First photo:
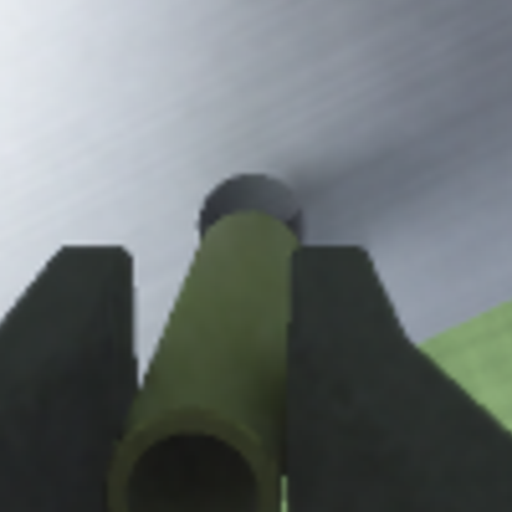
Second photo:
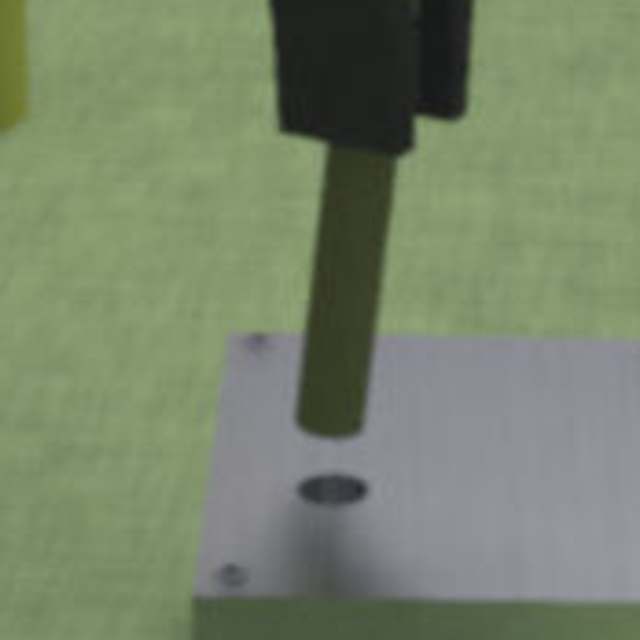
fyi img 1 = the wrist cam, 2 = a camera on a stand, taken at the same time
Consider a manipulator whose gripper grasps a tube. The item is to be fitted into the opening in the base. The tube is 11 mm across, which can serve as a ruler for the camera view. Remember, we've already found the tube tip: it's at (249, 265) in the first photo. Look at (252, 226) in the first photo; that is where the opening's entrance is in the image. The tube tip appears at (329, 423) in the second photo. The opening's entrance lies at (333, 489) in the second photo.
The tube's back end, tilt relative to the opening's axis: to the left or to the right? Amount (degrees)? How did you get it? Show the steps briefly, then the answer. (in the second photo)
Tip at (329, 423)
30 mm back along its center line: (350, 250)
If it were straight, that would be at (329, 246)
The difference has a component of 20.5 px to the right
At about 6.59 px/mm, that's 20.5 / 6.59 = 3.1 mm
Its back end leans asin(3.1 / 30) = 6° that way, so its tip points to the left
Answer: 6° right
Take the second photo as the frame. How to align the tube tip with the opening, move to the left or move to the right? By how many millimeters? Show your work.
Tip at (329, 423), opening at (333, 489)
Gap along the axis ≈ 11.5 mm
Pushed straight in, it lands at (328, 488)
Its miss has a component of 4.3 px to the left
Scale that way ≈ 6.38 px/mm
Offset = 4.3 / 6.38 = 0.7 mm
Answer: 0.7 mm right
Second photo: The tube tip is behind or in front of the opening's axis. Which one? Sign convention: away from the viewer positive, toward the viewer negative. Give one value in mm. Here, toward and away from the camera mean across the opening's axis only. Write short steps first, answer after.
The second photo: tip at (329, 423), opening at (333, 489)
The first photo: tip at (249, 265), opening at (252, 226)
Let g be the gap along the axis, d the offset away from the second photo's camera, and s the offset to the right in the second photo
s ≈ -0.7 mm
In the second photo it looks 10.4 mm out along the axis: 0.9 g + 0.45 d = 10.4
In the first photo it looks 0.1 mm across the axis (right is positive): -0.82 d - 0.57 s = 0.1
Solving: g = 11.4 mm, d = 0.4 mm
Answer: 0.4
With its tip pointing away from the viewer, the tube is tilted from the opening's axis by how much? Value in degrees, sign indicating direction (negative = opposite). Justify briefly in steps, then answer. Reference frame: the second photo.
Tip at (329, 423)
30 mm back along its center line: (350, 250)
If it were straight, that would be at (329, 246)
The difference has a component of 2.9 px toward the viewer
At about 2.51 px/mm, that's 2.9 / 2.51 = 1.2 mm
Its back end leans asin(1.2 / 30) = 2° that way, so its tip points away from the viewer
Answer: 2
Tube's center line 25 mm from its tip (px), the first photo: (236, 320)
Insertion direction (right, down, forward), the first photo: [0.00, -0.37, 0.93]
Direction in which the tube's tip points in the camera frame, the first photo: [0.02, -0.27, 0.96]
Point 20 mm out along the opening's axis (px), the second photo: (333, 374)
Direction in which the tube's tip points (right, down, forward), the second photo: [-0.14, 0.88, 0.46]
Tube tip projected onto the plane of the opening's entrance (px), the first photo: (252, 233)
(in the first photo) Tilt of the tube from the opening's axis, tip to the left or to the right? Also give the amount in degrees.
2° right
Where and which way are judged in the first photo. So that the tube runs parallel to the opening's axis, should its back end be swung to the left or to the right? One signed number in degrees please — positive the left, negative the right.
-2
